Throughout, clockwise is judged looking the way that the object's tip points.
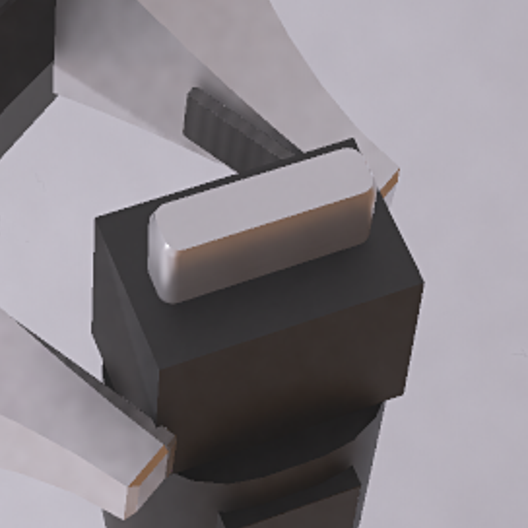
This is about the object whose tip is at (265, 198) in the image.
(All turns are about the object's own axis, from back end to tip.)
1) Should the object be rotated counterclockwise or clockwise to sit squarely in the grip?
Clockwise

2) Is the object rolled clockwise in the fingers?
No
